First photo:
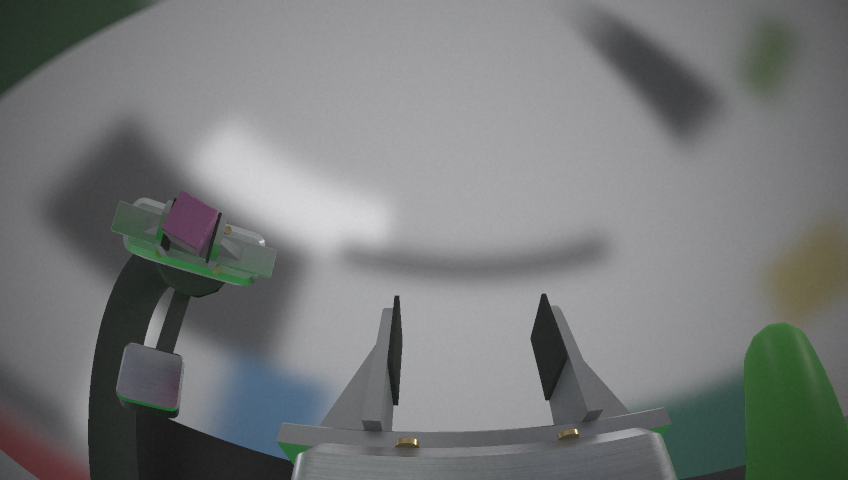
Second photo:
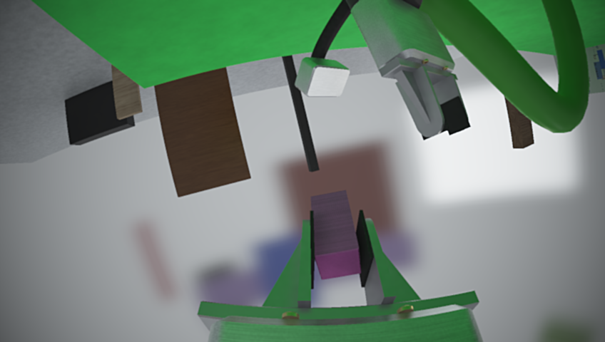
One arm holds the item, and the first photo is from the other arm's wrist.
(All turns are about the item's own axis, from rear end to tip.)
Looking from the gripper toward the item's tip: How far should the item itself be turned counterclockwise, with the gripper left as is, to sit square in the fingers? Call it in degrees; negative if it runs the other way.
-12.0
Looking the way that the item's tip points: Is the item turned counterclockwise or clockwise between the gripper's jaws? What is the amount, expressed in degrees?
12.0° counterclockwise
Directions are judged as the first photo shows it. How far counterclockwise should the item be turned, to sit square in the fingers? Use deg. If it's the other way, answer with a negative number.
12.0
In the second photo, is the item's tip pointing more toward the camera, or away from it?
away
